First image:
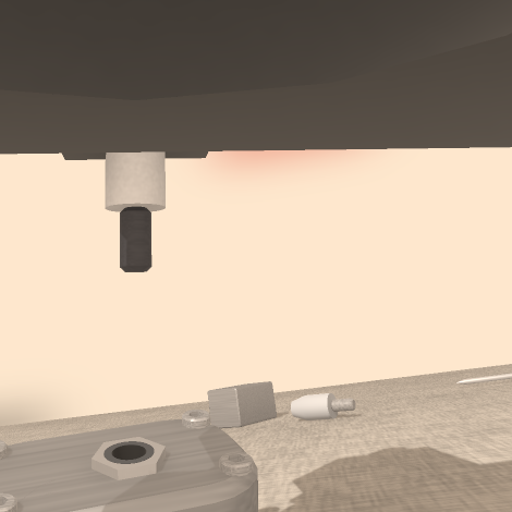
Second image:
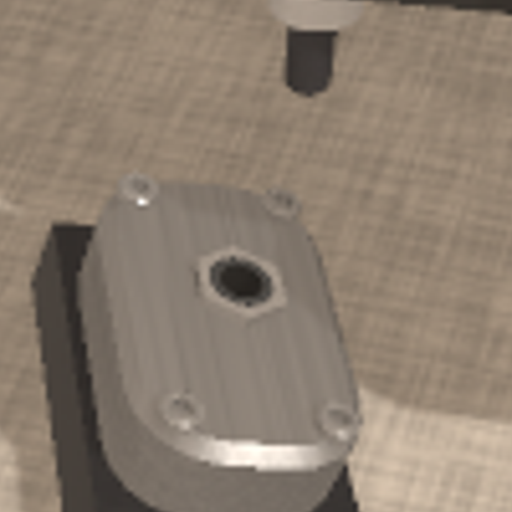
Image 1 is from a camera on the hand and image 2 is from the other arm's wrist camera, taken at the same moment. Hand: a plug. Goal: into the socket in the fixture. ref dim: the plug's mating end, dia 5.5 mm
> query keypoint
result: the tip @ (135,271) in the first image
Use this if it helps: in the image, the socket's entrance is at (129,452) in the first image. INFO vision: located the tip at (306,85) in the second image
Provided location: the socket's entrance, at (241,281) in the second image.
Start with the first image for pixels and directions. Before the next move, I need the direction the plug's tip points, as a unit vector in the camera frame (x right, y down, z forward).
[0.03, 0.97, -0.23]
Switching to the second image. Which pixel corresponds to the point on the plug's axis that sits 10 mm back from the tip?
(314,11)
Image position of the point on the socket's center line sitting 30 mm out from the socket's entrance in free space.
(319,99)
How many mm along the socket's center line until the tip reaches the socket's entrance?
30.3 mm
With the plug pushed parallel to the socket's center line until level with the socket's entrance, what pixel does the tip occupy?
(229,270)
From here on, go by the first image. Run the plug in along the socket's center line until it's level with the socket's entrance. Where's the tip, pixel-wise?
(137,447)
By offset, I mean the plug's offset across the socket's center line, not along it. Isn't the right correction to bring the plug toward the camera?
Yes
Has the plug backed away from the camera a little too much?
Yes
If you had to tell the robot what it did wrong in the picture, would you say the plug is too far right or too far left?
I'd say it's too far right.
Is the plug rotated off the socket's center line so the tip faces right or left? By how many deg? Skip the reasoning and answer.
Left, 1 deg
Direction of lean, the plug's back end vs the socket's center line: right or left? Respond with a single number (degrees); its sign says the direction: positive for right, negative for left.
+1
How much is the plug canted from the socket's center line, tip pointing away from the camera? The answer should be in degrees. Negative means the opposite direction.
-14
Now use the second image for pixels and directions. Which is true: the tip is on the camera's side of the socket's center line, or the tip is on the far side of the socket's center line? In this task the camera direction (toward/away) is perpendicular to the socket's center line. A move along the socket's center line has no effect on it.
Far side
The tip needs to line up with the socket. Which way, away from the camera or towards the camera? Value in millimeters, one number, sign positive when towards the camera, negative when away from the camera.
+1.1
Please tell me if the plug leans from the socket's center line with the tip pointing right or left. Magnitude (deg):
Right, 14 deg
